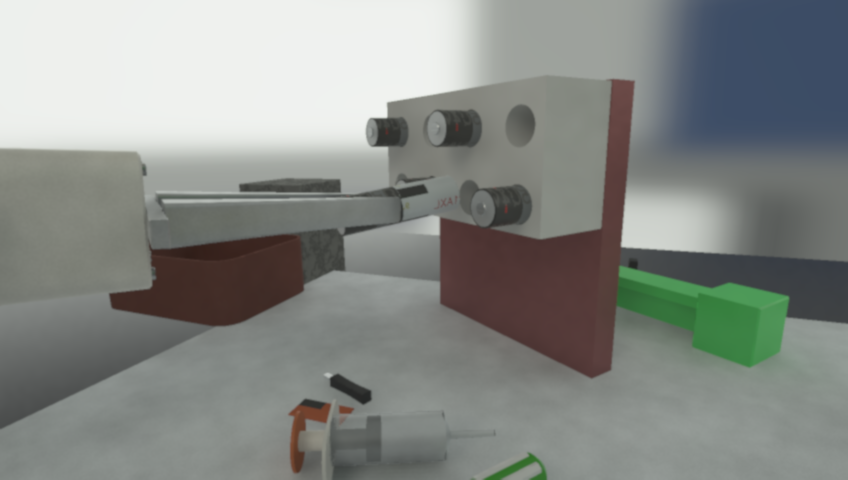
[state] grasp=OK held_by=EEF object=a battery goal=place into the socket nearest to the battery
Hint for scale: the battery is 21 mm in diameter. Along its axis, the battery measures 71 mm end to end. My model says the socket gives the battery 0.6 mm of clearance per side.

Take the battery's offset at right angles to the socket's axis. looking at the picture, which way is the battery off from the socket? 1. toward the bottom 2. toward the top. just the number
2
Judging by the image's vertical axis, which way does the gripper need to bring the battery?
Down
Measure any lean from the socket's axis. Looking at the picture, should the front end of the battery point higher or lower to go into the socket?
lower
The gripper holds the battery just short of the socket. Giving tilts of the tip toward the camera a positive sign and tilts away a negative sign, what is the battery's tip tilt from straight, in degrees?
+7°
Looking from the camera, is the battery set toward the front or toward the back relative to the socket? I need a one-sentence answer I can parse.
It is set toward the front.
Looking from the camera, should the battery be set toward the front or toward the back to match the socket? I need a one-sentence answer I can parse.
It should be set toward the back.
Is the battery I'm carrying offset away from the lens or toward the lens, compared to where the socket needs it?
It's offset toward the lens.
